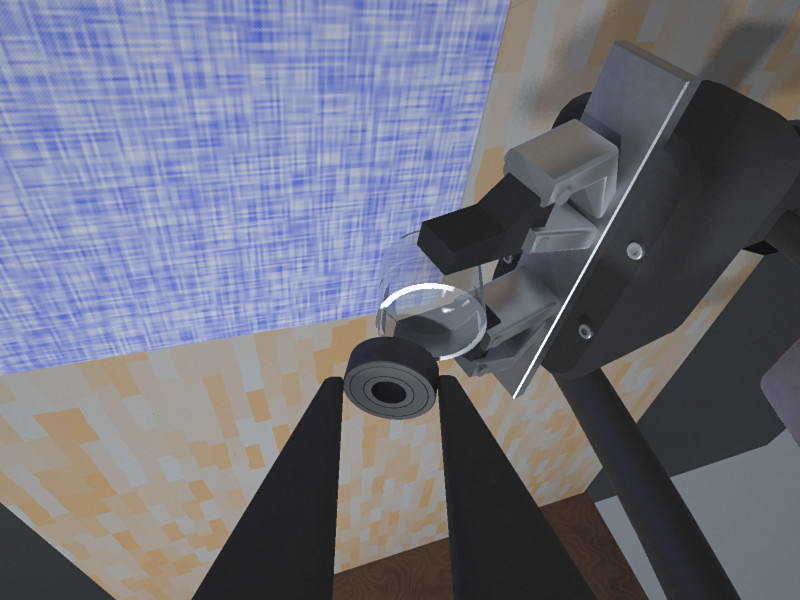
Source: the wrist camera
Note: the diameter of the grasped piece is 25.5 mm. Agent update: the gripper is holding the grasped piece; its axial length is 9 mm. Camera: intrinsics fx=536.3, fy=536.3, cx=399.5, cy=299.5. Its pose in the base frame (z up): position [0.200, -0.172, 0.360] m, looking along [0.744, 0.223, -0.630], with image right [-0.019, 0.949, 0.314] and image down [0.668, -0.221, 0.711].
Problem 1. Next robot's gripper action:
Tilt the grasped piece's rear end 6° right, pivoting on its leading end. Shift the grasped piece 9.7 mm right and 16.2 mm closer to the camera. Then guide it straight in.

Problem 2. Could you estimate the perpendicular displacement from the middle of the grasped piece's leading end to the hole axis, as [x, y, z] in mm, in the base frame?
[-16.3, 9.2, 2.1]

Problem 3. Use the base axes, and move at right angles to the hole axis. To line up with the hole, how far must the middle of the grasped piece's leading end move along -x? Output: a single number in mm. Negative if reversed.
16.3

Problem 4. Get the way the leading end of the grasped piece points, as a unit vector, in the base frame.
[0.08, 0.45, -0.89]
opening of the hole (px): [430, 324]
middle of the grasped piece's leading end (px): [393, 367]
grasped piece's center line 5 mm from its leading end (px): [391, 381]
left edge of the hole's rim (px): [381, 323]
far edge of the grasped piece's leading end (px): [393, 395]
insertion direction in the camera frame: [0.04, -0.69, 0.73]
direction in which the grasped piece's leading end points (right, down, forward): [0.15, -0.68, 0.72]
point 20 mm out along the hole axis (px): [431, 386]
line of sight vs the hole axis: 46°
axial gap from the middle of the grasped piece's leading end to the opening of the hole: 1.5 mm
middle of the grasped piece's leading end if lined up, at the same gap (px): [430, 329]
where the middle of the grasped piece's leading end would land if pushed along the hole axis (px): [394, 363]
